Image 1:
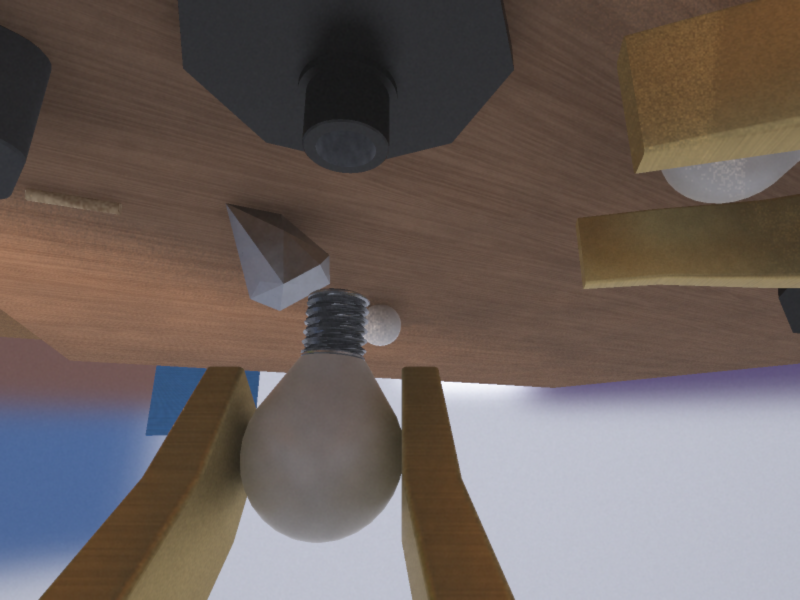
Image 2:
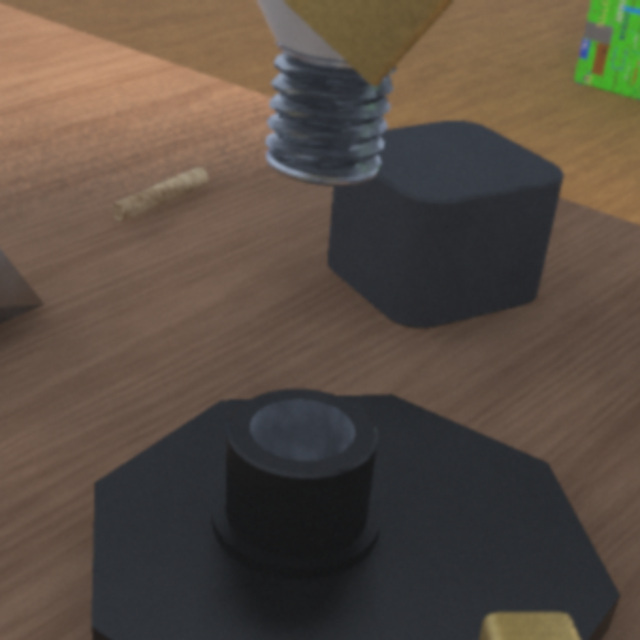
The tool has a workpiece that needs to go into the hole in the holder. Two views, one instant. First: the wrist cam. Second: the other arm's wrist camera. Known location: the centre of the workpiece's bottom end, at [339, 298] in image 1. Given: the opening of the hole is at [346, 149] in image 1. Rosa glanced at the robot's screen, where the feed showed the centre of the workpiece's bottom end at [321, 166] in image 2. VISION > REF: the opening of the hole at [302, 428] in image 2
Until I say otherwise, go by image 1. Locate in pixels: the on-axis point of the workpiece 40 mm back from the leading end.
[320, 494]
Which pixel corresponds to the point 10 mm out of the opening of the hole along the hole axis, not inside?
[344, 185]
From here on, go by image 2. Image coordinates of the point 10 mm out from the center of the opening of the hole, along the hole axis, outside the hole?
[306, 368]
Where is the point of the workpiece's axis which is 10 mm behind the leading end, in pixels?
[332, 80]
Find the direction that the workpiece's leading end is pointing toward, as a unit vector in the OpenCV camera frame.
[-0.09, 0.81, 0.58]
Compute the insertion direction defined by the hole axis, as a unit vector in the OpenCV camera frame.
[-0.03, 0.80, 0.61]
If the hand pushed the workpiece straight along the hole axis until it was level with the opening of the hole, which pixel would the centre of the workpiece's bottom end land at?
[302, 427]
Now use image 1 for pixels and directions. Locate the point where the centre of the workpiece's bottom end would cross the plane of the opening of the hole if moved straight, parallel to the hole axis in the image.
[345, 150]
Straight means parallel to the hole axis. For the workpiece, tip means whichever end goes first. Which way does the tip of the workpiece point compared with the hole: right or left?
Right
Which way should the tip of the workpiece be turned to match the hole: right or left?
Left
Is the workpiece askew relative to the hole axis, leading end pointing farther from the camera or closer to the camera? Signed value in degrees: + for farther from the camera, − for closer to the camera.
2
